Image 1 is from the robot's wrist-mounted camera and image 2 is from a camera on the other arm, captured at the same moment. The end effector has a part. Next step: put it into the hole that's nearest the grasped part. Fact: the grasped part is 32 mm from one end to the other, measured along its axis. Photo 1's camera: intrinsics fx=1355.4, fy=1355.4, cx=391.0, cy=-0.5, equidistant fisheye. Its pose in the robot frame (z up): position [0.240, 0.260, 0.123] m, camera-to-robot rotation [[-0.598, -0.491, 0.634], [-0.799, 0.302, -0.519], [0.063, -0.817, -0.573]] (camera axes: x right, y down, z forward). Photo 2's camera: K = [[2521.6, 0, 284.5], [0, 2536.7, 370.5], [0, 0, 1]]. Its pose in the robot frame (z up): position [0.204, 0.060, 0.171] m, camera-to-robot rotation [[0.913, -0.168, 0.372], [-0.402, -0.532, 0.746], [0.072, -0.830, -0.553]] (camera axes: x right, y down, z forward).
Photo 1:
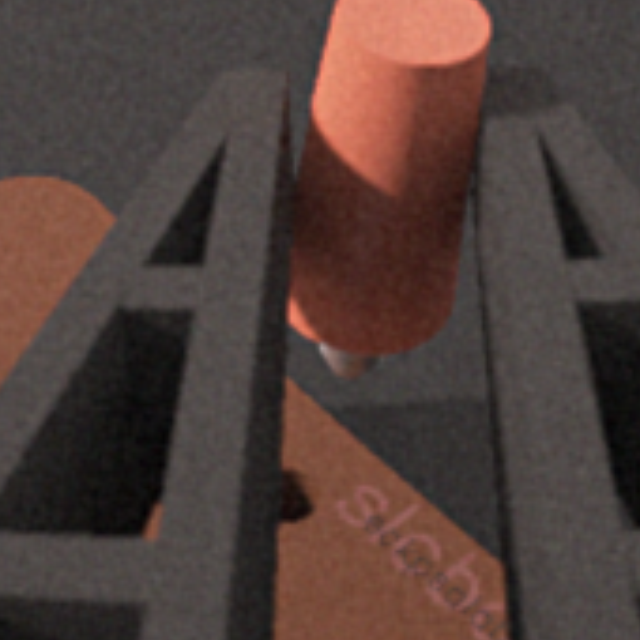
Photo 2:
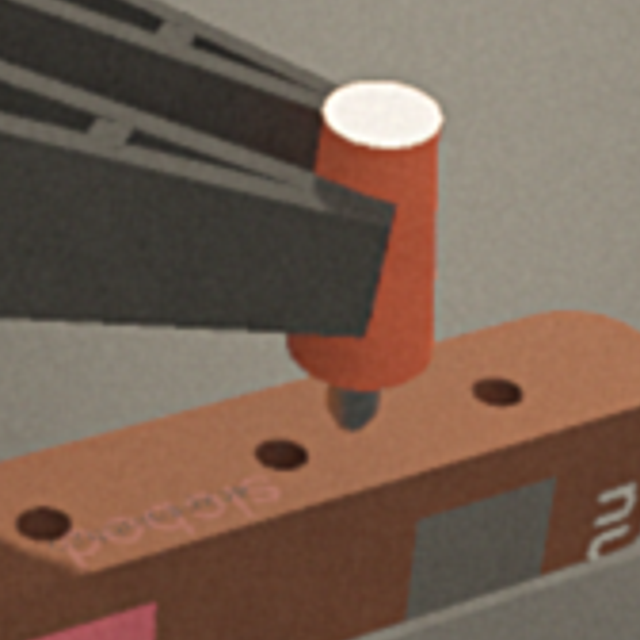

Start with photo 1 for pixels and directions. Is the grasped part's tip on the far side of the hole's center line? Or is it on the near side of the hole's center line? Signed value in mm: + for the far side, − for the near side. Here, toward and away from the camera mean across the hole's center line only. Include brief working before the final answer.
Photo 1: tip at [349, 364], hole at [285, 495]
Photo 2: tip at [351, 421], hole at [281, 455]
Let g be the gap along the axis, d the offset away from photo 1's camera, and s the offset to the right in photo 1
s ≈ 4.4 mm
In photo 1 it looks 9.9 mm out along the axis: 0.56 g + 0.83 d - 0.03 s = 9.9
In photo 2 it looks 3.4 mm out along the axis: 0.81 g - 0.1 d - 0.57 s = 3.4
Solving: g = 8.1 mm, d = 6.6 mm
=> 6.6

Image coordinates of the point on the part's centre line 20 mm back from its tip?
[386, 164]

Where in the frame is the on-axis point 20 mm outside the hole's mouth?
[288, 323]

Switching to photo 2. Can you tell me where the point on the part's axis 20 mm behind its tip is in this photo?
[370, 234]

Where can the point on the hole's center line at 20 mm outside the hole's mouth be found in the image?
[298, 267]

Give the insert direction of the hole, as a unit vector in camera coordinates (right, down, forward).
[-0.07, 0.83, 0.55]

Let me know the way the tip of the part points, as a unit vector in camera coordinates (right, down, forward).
[-0.06, 0.79, 0.61]

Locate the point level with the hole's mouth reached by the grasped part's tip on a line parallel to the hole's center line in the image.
[343, 495]

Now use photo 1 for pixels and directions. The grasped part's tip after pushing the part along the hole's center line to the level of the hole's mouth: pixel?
[345, 428]

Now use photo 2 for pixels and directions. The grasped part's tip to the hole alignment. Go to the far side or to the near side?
Far side
